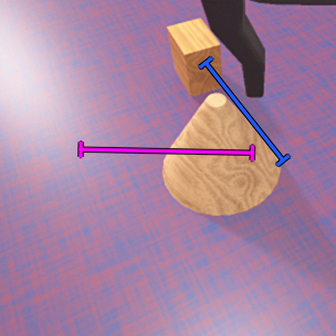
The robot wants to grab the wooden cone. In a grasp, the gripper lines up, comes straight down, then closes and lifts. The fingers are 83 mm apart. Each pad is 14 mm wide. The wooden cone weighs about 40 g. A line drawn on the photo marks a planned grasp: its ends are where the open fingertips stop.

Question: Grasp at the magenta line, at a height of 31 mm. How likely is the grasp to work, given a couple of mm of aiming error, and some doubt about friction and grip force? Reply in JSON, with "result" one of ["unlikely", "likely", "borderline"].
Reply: {"result": "unlikely"}
